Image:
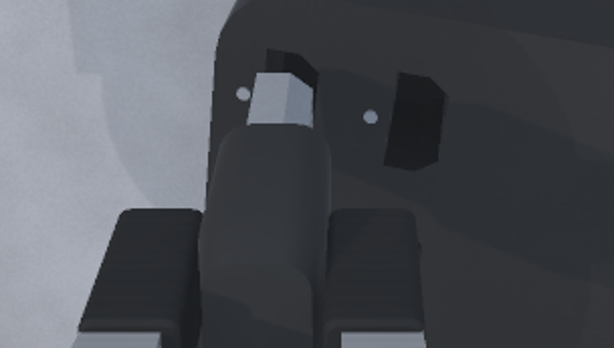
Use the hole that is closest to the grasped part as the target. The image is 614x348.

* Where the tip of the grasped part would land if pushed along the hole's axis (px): [297, 93]
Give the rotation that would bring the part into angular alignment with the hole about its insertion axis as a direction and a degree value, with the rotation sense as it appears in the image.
clockwise 6.9 deg
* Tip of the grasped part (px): [286, 125]
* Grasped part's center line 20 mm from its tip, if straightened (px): [251, 228]
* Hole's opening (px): [288, 101]
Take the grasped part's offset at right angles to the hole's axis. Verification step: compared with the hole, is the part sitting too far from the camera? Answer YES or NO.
NO
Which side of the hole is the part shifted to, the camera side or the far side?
The camera side, 1.8 mm.
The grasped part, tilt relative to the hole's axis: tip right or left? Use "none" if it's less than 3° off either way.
Left
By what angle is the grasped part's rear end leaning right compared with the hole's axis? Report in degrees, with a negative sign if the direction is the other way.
6.1
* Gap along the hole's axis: 7.6 mm
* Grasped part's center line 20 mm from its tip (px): [274, 216]
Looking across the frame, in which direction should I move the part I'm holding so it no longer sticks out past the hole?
To the left.
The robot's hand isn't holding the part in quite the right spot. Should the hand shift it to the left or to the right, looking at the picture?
It should shift it to the left.
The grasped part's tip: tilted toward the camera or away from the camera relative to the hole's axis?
Away
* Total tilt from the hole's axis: 9.7°
